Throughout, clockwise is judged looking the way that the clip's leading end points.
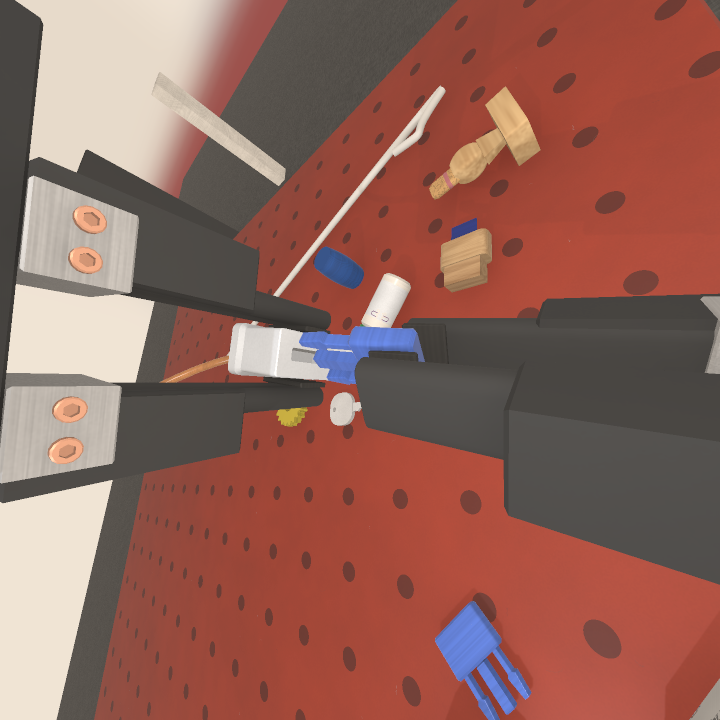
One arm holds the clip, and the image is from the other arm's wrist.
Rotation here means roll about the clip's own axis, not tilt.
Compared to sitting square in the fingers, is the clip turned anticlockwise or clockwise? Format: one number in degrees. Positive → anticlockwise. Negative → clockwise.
30

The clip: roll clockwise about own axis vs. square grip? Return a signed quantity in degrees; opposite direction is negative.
-30

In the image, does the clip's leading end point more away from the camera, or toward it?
Away
